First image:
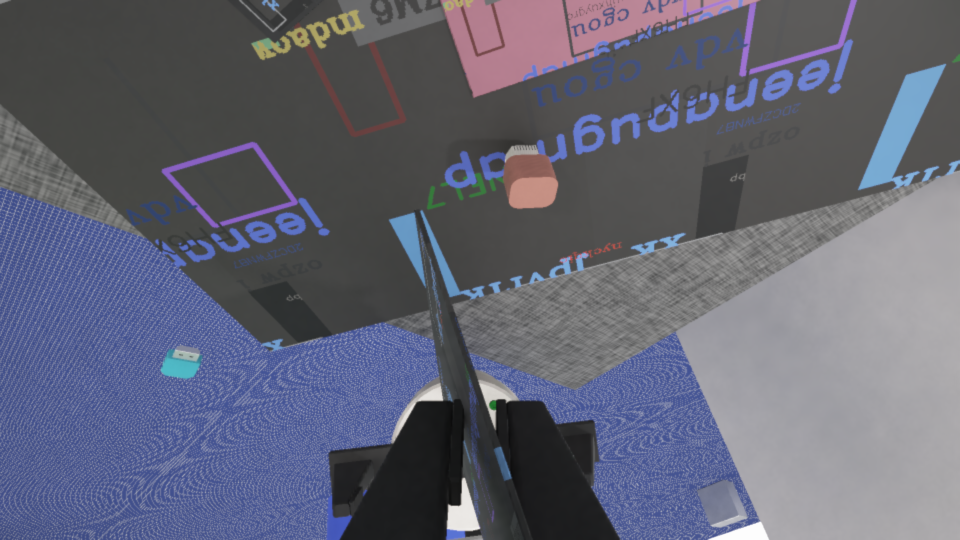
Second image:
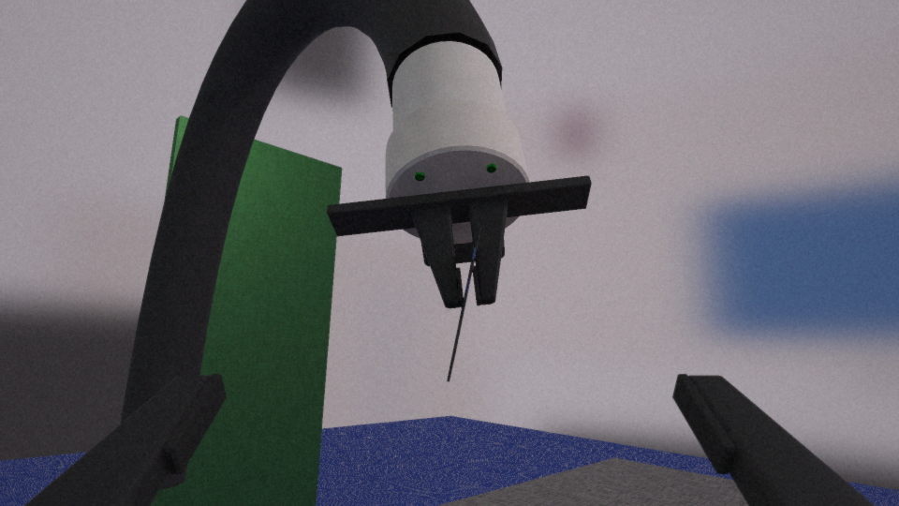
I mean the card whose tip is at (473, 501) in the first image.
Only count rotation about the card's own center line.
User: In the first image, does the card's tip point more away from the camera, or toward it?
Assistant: away
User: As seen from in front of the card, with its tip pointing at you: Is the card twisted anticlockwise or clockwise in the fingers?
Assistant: clockwise
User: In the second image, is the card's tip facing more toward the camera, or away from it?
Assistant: toward
